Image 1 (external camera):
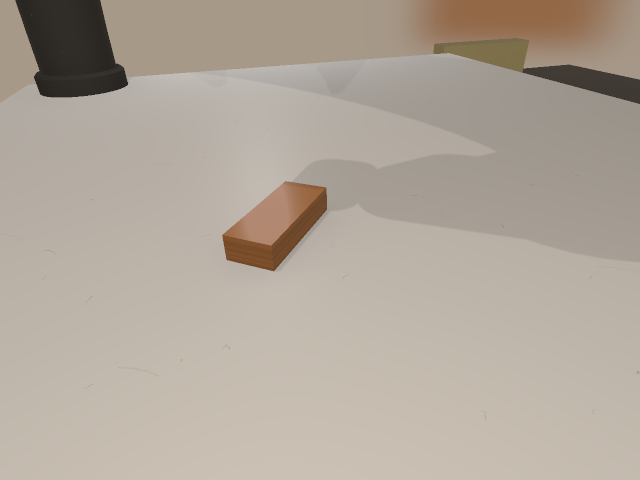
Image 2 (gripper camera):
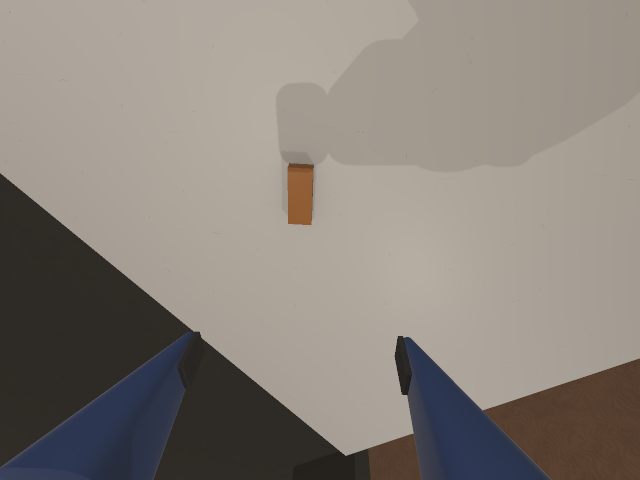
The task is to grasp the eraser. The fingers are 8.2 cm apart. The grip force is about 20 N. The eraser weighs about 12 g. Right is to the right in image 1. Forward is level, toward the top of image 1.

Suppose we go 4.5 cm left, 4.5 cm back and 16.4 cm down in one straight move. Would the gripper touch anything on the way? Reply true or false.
false
